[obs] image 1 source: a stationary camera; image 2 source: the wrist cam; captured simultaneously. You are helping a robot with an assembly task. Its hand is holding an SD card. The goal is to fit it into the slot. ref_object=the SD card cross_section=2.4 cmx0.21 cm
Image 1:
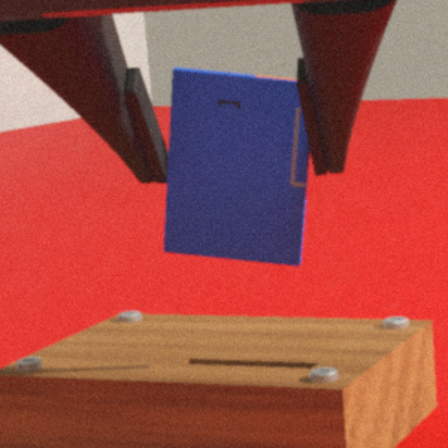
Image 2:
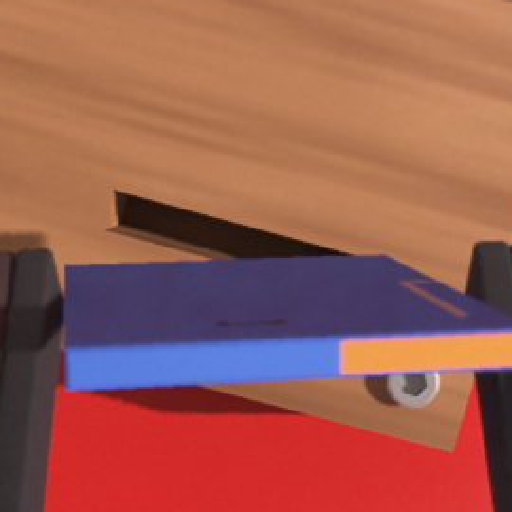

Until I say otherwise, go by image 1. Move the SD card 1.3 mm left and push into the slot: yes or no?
No. That move goes the wrong way. Tilt the SD card's back end 8.3 degrees left and 4.8 degrees away from the camera, pivoting on its leading end. Roll it 16.0 degrees clockwise, as seen from its back end. Move the SD card 1.3 mm right. Then slide it straight in.
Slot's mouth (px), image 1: [248, 363]
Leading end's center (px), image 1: [232, 258]
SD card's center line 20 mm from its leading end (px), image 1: [239, 145]
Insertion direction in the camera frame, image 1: [0.07, 0.97, 0.21]
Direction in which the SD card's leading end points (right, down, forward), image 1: [-0.09, 0.96, 0.28]
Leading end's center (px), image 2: [227, 273]
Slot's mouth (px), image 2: [247, 247]
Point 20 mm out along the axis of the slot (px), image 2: [242, 264]
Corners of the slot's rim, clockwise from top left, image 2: [113, 189], [390, 264], [378, 304], [103, 230]
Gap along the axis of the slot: 19.2 mm
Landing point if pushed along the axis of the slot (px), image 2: [234, 255]
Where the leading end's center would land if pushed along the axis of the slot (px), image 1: [241, 364]
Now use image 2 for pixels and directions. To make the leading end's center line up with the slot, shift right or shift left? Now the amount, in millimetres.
1.2 mm right
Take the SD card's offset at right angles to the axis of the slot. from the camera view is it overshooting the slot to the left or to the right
to the left
